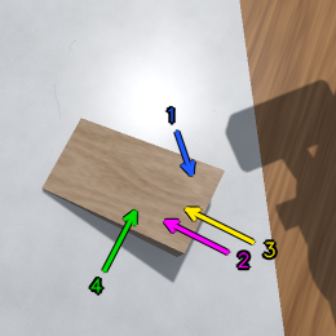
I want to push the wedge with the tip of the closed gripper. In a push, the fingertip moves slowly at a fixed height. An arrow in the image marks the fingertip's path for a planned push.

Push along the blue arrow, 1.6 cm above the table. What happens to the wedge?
It slides, and turns clockwise by about 20° (seen from above).
